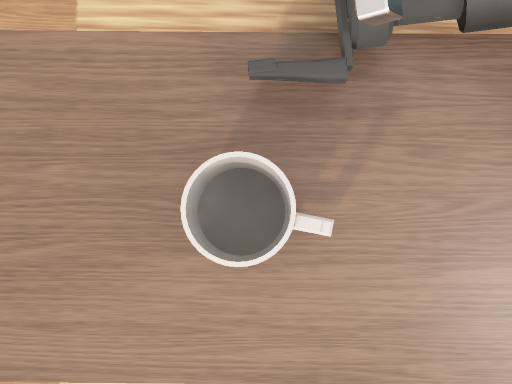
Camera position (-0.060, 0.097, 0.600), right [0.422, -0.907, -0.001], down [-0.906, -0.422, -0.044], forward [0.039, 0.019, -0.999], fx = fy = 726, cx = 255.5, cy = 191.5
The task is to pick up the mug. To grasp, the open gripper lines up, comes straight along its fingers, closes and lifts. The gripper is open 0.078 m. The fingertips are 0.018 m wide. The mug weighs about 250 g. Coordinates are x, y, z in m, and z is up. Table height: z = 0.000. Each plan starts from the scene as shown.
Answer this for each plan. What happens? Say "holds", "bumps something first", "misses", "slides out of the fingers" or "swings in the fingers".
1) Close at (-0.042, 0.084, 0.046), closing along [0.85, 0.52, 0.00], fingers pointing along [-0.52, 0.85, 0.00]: holds
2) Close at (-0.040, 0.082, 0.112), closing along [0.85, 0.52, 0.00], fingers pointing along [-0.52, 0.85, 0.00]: slides out of the fingers
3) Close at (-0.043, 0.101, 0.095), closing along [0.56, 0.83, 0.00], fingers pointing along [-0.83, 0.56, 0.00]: bumps something first
